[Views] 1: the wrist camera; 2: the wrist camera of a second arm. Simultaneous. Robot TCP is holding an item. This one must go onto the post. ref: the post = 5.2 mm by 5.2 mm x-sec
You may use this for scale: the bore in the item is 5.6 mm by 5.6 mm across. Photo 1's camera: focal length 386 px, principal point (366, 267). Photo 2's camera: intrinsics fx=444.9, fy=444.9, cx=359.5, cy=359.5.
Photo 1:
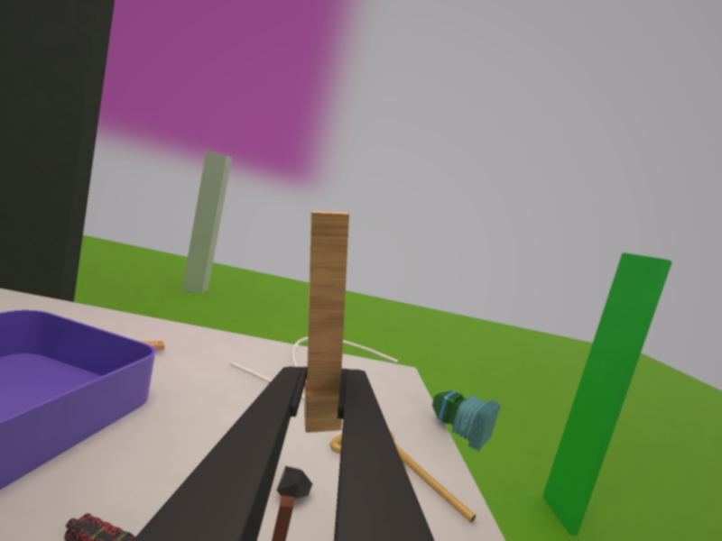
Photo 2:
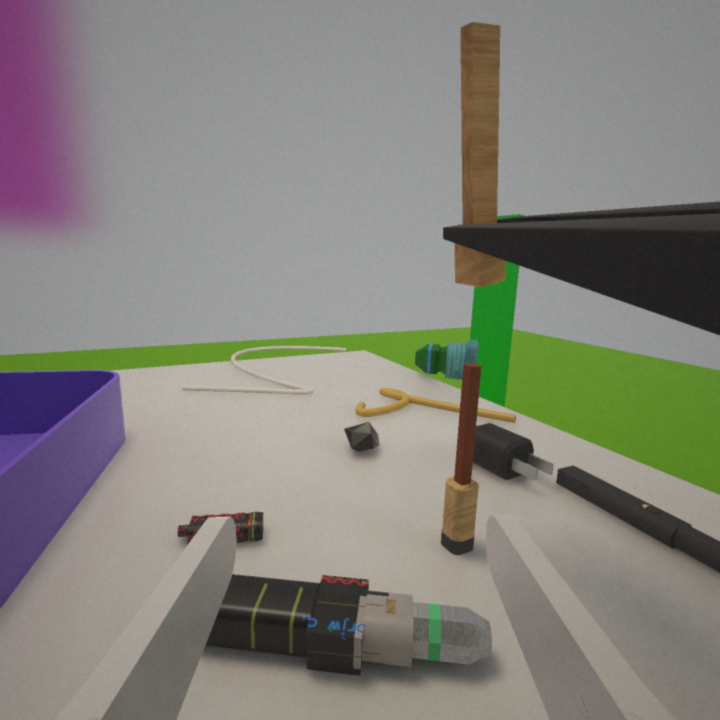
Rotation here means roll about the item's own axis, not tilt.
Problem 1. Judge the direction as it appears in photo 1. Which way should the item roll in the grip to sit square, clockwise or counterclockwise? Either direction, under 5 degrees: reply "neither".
clockwise
